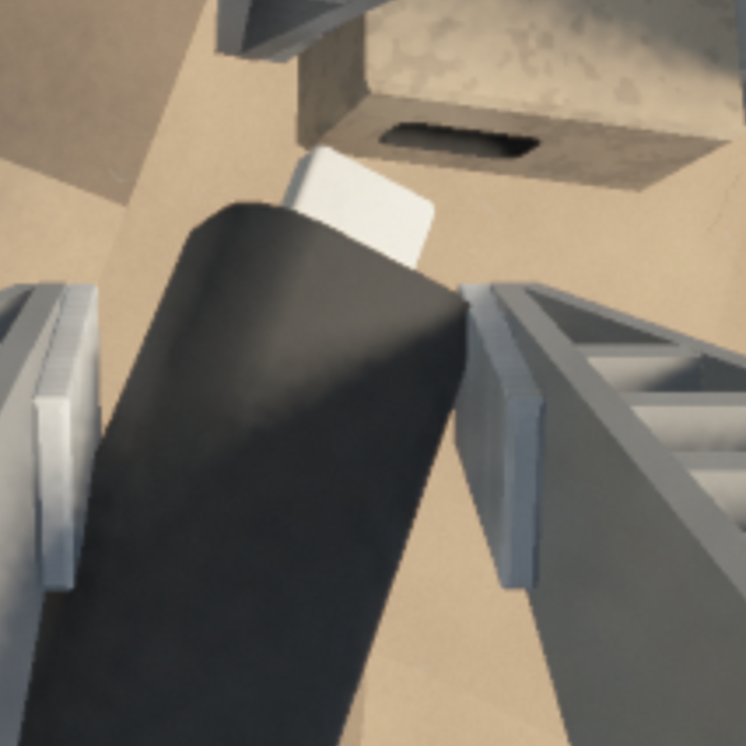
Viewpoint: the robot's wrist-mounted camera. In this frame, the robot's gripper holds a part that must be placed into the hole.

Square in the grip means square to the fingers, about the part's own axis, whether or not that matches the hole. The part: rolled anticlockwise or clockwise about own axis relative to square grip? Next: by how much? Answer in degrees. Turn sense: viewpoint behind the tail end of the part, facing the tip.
22° clockwise
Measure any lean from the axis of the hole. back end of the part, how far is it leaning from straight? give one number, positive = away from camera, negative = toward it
-7°
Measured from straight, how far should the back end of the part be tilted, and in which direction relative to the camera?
7°, away from the camera
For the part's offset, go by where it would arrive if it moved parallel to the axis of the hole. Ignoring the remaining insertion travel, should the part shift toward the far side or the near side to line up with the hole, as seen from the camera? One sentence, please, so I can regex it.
It should shift toward the far side.
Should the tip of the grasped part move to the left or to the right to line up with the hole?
right
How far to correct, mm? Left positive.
-7 mm
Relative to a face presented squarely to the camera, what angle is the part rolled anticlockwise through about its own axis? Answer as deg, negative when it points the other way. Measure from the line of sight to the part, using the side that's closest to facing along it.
-18
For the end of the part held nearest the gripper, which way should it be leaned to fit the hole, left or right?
right
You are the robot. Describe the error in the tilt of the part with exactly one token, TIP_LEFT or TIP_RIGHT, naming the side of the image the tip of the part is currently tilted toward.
TIP_RIGHT
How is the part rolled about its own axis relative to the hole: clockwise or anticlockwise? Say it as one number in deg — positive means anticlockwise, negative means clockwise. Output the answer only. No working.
-4
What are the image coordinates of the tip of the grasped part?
(368, 181)
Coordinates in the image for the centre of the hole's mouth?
(459, 141)
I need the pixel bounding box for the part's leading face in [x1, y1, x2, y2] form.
[300, 143, 436, 217]
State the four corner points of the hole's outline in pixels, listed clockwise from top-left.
(372, 143), (400, 119), (548, 139), (515, 161)
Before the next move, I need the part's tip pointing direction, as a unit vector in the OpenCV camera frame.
[0.36, -0.85, 0.38]
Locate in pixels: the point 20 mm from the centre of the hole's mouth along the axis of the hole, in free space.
(465, 405)
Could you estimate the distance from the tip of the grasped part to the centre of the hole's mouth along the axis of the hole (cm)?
0.4
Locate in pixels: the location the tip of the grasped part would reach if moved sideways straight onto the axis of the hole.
(460, 185)
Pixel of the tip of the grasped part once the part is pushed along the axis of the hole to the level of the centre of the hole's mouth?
(367, 136)
